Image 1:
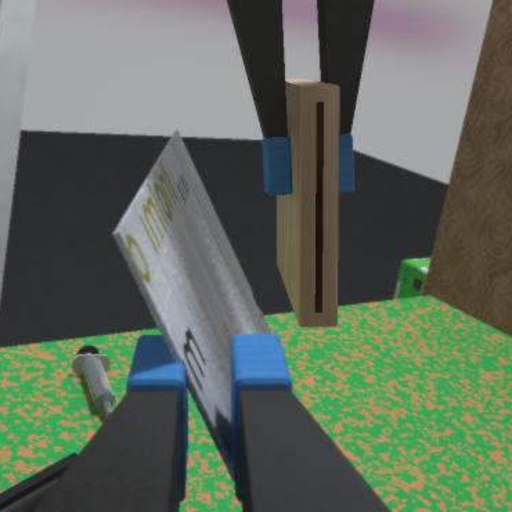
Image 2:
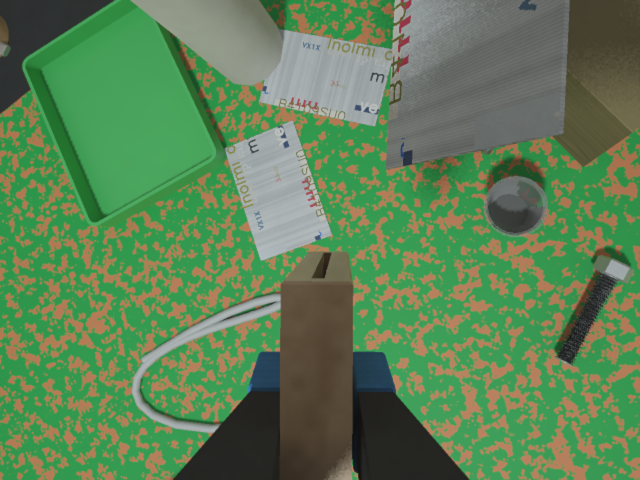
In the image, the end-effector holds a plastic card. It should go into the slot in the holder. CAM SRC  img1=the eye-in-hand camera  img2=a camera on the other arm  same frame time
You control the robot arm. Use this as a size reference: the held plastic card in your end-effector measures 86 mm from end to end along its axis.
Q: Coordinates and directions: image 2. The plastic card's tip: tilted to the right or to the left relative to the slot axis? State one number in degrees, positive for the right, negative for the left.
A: -3
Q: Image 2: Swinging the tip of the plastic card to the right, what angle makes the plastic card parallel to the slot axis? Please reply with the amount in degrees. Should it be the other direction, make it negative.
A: 3
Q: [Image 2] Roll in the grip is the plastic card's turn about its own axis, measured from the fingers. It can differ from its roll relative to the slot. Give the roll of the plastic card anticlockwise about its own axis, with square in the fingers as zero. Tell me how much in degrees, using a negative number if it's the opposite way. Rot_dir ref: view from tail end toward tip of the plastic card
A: 24
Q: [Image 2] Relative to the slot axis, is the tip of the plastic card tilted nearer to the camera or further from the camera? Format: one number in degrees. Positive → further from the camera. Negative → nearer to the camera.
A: -3
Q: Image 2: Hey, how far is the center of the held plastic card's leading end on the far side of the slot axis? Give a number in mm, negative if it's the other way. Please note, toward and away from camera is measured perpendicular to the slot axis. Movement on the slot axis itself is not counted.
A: 4
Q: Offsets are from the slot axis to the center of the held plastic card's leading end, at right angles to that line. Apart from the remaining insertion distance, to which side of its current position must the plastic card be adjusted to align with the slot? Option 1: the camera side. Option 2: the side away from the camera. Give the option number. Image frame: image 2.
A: 1
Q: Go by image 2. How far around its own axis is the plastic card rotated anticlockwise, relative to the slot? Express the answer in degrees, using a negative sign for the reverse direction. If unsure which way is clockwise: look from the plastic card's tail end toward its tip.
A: 24
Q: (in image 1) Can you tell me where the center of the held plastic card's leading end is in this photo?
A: [224, 236]
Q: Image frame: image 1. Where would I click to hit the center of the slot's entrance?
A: [319, 209]
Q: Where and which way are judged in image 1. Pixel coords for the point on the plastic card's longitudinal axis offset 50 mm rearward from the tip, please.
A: [217, 316]
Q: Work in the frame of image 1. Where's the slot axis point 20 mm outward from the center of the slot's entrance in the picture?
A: [331, 225]
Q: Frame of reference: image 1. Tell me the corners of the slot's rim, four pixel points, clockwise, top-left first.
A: [316, 103], [323, 103], [322, 311], [315, 311]
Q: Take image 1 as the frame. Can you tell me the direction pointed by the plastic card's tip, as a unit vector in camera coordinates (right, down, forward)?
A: [0.05, -0.19, 0.98]
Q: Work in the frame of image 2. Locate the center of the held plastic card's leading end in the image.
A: [454, 155]
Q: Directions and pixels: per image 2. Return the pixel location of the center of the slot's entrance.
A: [324, 262]
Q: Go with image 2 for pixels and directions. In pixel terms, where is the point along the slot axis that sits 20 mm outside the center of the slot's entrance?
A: [324, 157]
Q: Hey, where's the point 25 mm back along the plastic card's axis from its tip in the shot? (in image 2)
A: [461, 26]
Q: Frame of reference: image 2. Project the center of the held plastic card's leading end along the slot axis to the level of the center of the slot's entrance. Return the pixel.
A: [453, 262]
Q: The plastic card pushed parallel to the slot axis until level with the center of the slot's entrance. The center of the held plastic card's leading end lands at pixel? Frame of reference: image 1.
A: [222, 218]
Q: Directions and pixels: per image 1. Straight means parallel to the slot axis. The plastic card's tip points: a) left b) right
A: b
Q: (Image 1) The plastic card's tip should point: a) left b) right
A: a
